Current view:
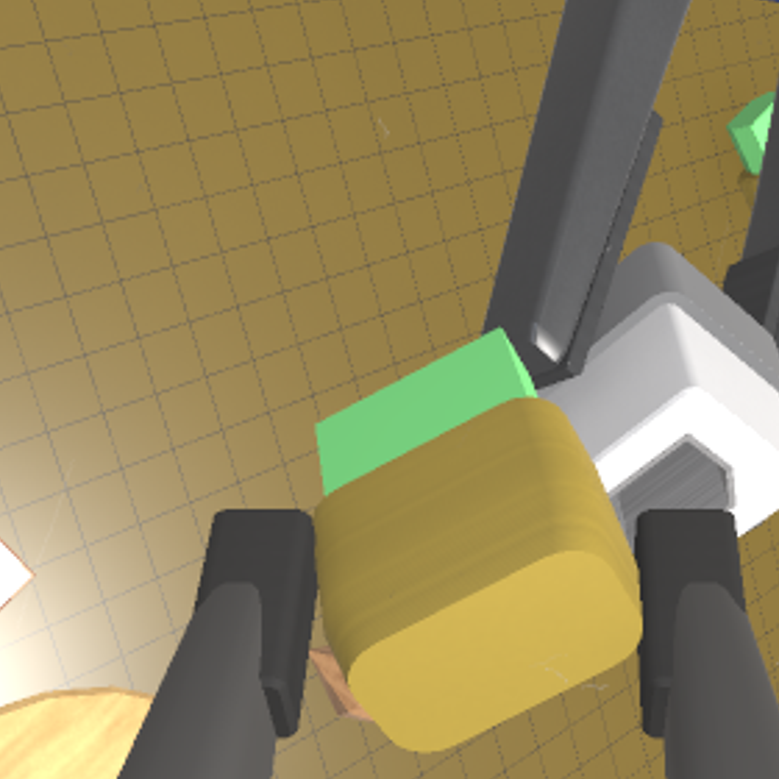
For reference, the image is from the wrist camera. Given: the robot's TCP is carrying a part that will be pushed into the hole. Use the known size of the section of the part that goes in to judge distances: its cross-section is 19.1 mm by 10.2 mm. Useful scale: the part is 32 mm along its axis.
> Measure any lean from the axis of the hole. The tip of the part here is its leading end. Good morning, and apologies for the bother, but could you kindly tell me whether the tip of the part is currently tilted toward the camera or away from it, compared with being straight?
Away
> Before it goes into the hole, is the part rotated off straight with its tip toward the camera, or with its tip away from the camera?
It's rotated with its tip away from the camera.
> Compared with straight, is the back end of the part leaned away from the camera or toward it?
Toward the camera
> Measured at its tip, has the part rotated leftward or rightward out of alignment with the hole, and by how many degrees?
Leftward, 7°
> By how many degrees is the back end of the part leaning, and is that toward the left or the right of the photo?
7°, toward the right.
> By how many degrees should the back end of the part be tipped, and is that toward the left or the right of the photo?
7°, toward the left.
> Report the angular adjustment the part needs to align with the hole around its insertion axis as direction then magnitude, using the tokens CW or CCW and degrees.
CCW 20
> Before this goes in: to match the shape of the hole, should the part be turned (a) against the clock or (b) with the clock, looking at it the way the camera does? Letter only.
a
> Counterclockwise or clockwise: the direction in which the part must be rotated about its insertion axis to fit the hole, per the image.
counterclockwise
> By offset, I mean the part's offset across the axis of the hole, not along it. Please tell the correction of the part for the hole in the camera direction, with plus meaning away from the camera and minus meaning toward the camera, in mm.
+23.2 mm
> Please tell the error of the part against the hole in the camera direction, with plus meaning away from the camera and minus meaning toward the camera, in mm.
-23.2 mm
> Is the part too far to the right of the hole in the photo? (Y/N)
N
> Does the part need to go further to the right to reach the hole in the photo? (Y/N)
Y
